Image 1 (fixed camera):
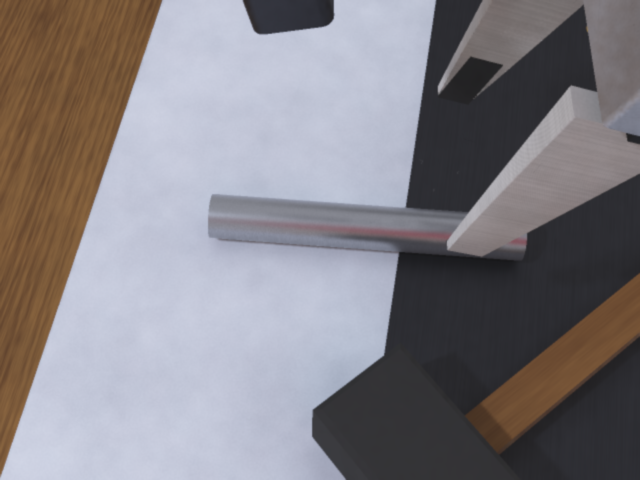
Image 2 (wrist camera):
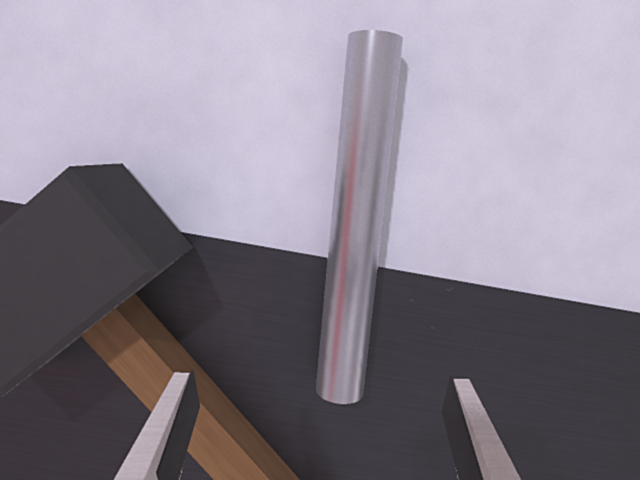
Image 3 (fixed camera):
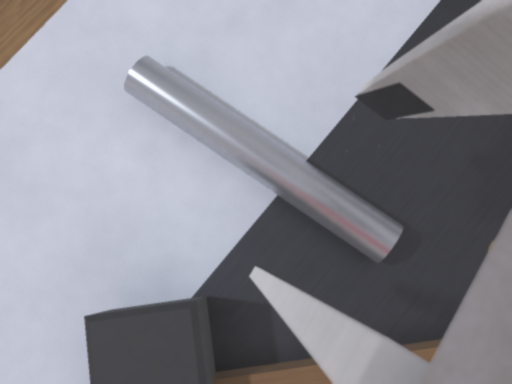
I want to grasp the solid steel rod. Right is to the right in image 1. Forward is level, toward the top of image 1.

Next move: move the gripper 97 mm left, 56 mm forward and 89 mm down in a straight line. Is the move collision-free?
No.
